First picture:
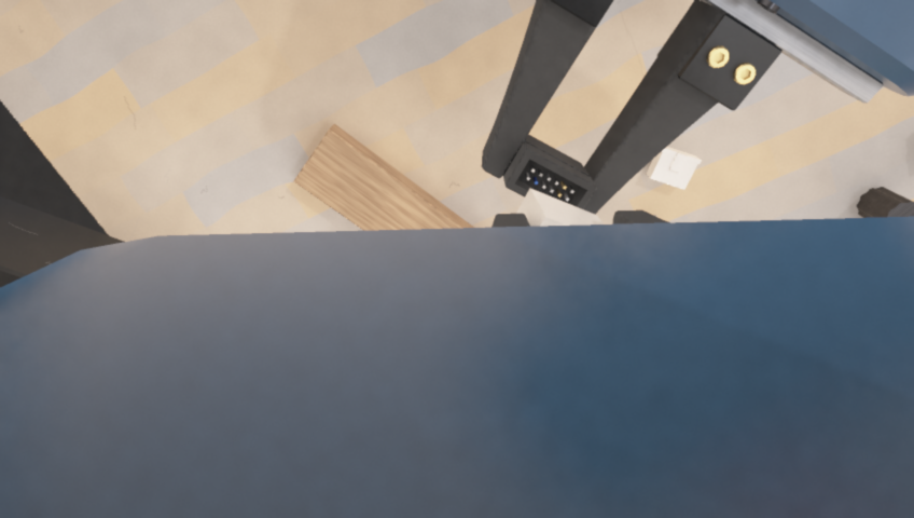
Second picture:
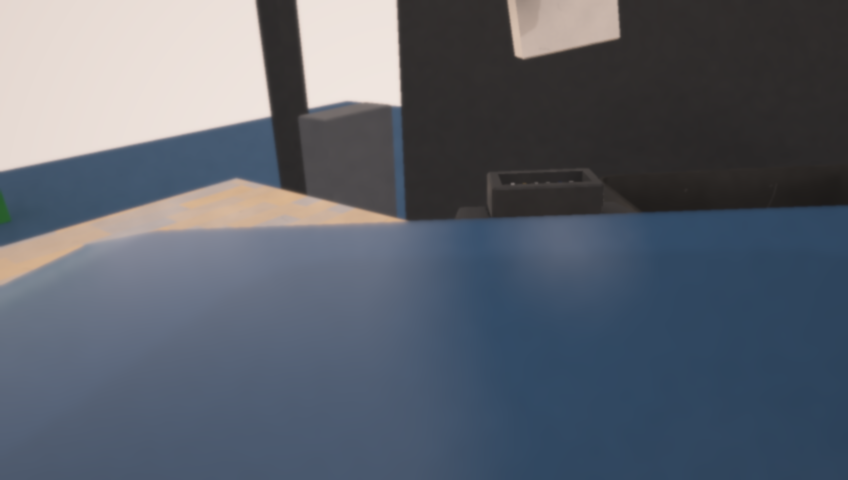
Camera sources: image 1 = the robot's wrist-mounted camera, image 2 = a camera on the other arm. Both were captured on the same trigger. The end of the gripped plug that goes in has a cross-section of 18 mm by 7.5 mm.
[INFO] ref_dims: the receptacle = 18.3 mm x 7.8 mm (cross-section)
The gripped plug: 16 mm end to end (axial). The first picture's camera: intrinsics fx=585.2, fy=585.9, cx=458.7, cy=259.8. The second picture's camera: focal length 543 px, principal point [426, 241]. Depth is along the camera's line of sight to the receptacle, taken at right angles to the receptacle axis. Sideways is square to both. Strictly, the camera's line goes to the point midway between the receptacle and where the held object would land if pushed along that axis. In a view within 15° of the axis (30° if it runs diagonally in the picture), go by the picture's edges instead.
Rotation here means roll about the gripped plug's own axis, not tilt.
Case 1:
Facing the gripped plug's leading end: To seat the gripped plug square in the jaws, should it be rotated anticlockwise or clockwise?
Clockwise
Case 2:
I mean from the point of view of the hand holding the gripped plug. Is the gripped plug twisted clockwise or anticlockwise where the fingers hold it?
Clockwise
